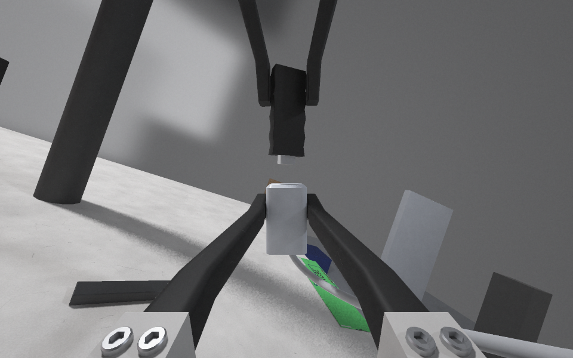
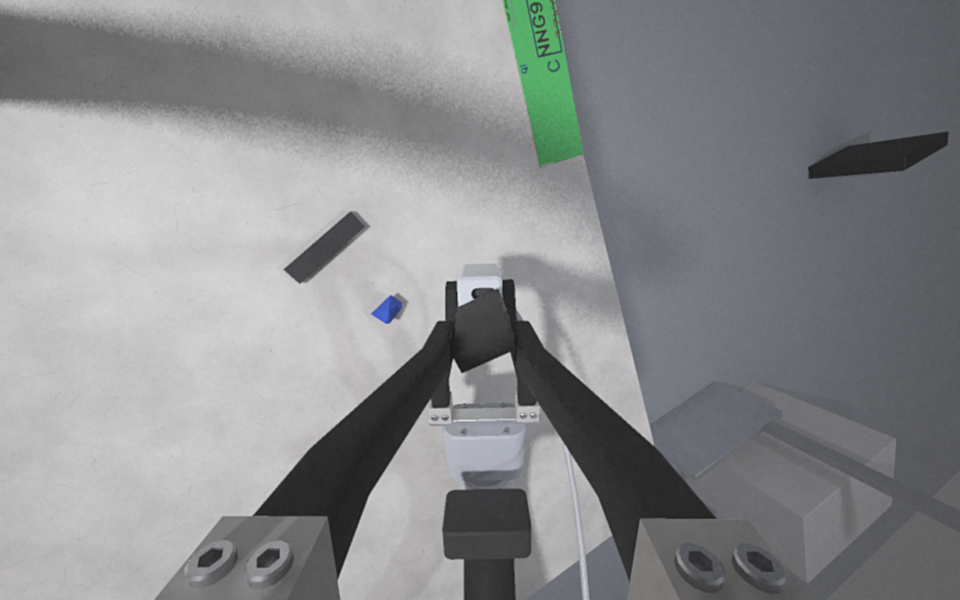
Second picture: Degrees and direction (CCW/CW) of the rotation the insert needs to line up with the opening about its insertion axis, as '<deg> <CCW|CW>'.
23.8 CW
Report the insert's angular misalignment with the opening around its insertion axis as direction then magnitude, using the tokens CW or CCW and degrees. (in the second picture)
CCW 23.8
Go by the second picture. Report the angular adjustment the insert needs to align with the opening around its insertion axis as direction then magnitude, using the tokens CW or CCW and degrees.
CW 23.8
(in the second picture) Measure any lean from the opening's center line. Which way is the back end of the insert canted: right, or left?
It's canted right.
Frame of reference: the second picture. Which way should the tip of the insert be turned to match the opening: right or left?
Right
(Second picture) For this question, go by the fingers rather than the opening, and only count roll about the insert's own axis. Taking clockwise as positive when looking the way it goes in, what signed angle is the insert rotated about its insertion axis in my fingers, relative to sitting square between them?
-25.3°
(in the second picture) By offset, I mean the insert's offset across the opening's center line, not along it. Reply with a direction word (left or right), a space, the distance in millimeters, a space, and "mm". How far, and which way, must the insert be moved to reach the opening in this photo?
right 2.3 mm
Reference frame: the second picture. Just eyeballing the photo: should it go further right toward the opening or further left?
It should go further right.
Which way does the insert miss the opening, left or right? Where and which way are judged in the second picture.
left
